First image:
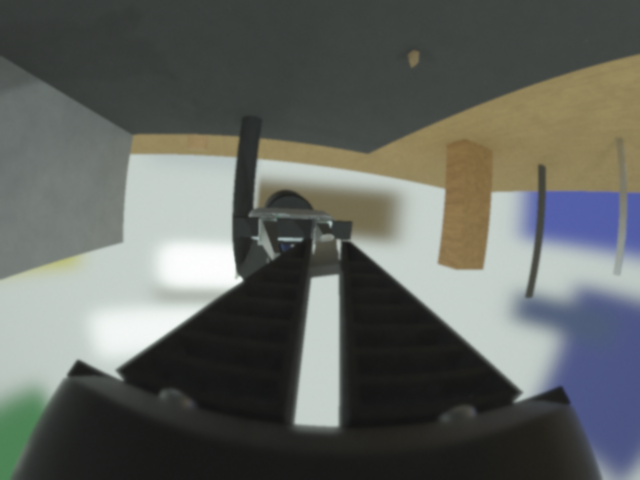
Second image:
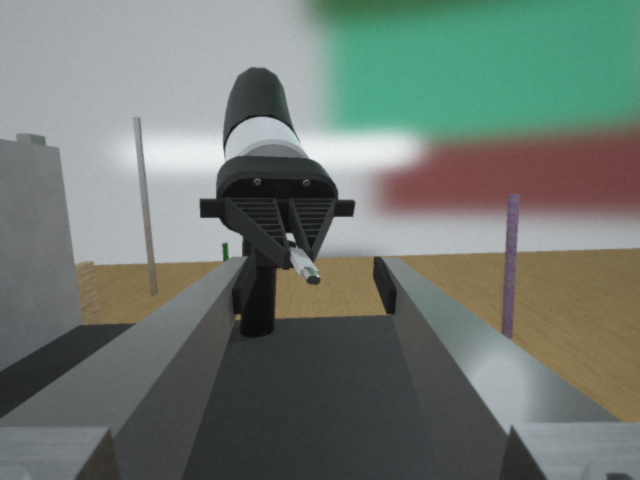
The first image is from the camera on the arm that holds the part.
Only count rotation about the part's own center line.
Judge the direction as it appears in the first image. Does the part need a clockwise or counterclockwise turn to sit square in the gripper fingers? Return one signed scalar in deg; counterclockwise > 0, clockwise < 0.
-11
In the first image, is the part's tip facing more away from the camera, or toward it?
Away
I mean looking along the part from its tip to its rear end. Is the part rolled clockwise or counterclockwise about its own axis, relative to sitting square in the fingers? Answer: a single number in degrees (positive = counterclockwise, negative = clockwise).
-11
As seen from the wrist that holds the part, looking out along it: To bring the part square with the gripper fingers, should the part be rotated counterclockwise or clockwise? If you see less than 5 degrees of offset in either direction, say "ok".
Clockwise
